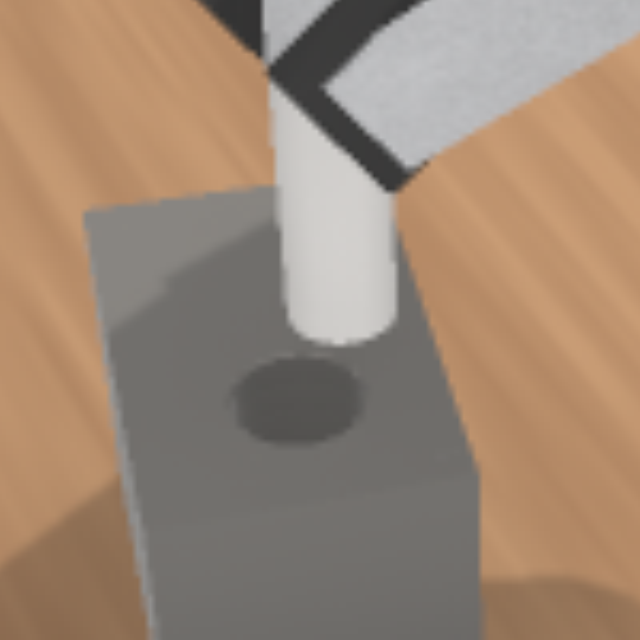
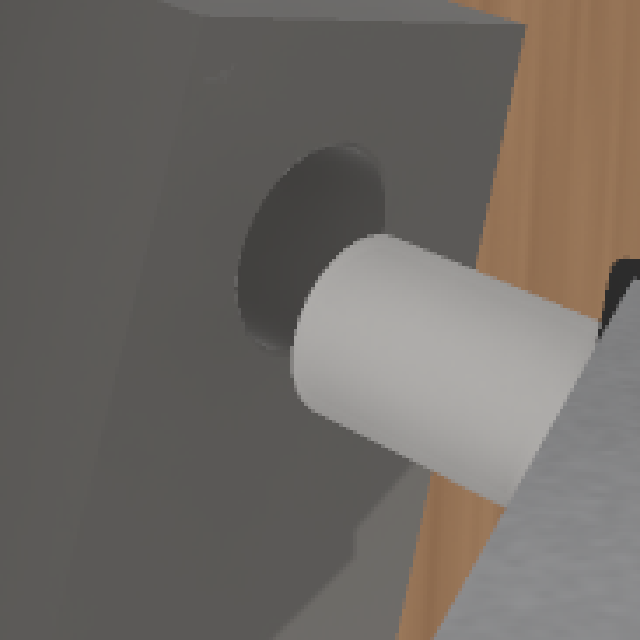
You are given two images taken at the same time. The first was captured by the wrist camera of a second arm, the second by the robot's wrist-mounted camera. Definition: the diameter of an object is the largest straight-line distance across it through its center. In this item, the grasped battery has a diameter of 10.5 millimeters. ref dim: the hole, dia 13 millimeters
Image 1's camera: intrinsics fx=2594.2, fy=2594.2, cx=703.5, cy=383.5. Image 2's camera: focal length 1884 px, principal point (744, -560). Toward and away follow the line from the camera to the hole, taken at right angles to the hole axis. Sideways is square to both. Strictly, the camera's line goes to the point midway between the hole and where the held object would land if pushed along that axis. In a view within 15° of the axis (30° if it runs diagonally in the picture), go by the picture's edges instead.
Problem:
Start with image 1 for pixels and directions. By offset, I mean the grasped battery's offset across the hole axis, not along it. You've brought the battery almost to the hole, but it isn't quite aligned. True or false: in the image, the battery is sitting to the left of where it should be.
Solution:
False
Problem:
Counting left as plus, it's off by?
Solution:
-4.8 mm
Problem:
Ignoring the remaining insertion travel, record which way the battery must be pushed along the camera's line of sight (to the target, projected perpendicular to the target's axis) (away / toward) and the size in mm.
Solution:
Toward, 2.1 mm
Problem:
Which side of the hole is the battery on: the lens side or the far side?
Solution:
the far side
